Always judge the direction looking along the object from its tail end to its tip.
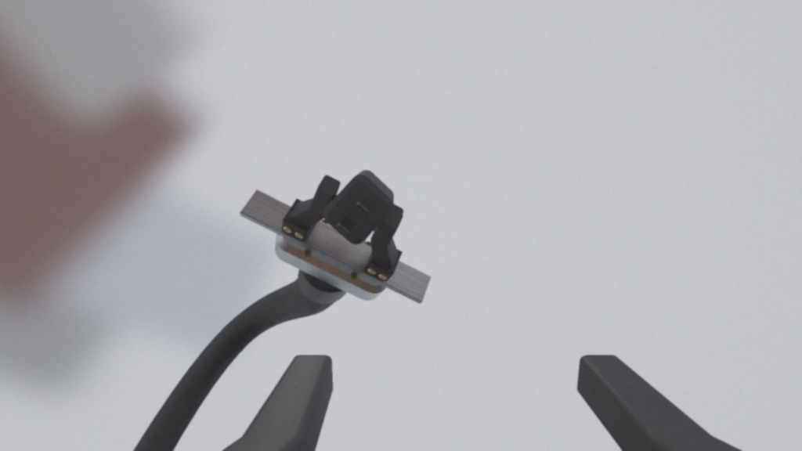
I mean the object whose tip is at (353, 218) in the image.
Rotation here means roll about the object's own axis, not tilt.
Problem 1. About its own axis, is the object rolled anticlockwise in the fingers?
Yes
